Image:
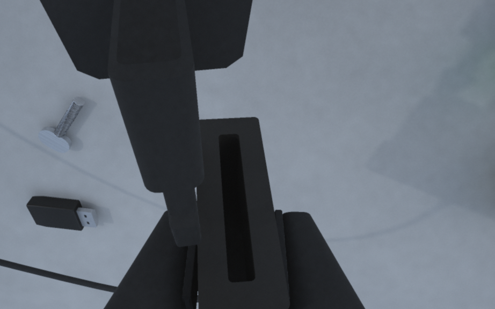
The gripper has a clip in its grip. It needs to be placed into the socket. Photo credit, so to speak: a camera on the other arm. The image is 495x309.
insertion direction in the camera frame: [-0.02, 0.63, 0.78]
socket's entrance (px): (234, 197)
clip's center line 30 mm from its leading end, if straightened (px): (161, 50)
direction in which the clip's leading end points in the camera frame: [-0.02, 0.63, 0.78]
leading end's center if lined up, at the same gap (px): (234, 185)

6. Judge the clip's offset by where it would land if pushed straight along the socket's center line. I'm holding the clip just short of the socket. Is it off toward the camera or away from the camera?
It's off away from the camera.

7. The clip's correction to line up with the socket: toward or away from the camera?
Toward

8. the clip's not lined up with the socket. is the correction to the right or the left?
to the right
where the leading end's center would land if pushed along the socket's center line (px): (184, 186)

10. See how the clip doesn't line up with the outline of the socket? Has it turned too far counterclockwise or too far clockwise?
counterclockwise

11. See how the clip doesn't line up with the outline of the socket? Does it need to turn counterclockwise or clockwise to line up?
clockwise
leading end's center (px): (182, 173)
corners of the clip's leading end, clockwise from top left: (168, 120), (187, 117), (201, 243), (176, 247)
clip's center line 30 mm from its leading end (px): (161, 50)
